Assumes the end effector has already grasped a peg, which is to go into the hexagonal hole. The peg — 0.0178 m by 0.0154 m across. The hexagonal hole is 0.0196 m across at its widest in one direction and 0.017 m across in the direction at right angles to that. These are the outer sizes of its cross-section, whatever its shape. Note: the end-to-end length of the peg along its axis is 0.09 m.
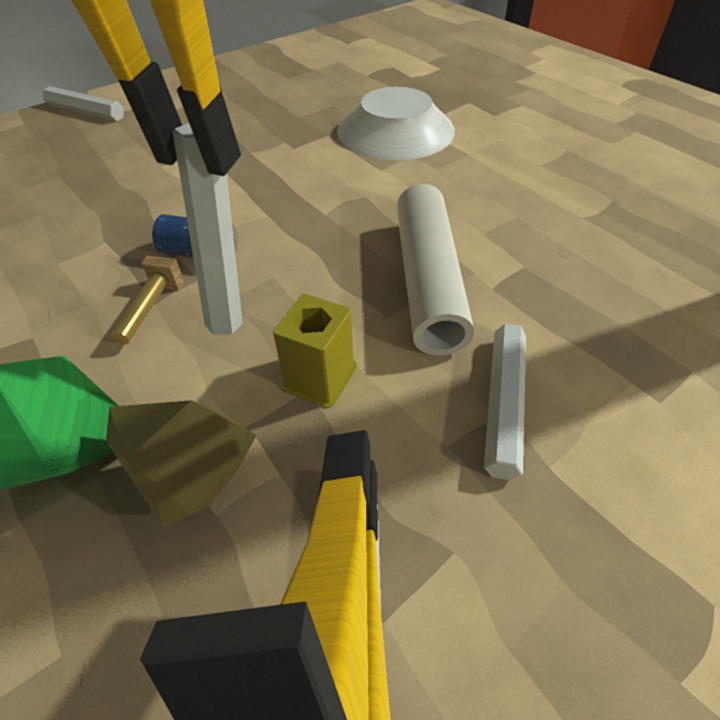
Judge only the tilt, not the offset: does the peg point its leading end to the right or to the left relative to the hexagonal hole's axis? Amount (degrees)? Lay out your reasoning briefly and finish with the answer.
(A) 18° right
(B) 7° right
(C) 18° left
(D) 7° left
Leading end at x=223, y=325
50 mm back along its center line: x=210, y=229
If it were straight, that would be at x=196, y=240
The difference has a component of 15.4 px to the right
At about 2.48 px/mm, that's 15.4 / 2.48 = 6.2 mm
Its back end leans asin(6.2 / 50) = 7° that way, so its leading end points to the left
Final answer: D

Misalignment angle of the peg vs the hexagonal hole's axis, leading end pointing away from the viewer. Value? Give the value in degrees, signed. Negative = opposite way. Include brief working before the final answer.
If it were straight, the peg would be seen about 46° from end-on
It's seen about 54° from end-on
Its back end leans 54 - 46 = 8° away from the viewer, so its leading end points toward the viewer
Final answer: -8

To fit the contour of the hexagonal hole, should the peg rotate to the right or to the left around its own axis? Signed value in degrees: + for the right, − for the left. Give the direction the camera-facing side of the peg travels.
-3
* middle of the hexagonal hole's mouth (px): x=312, y=320
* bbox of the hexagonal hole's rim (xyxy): [293, 307, 331, 333]
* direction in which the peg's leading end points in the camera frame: [-0.06, 0.76, 0.64]
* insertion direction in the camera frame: [0.02, 0.64, 0.77]
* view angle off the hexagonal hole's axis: 45°
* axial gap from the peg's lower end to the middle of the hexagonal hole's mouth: 3.4 mm
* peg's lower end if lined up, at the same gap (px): x=311, y=315
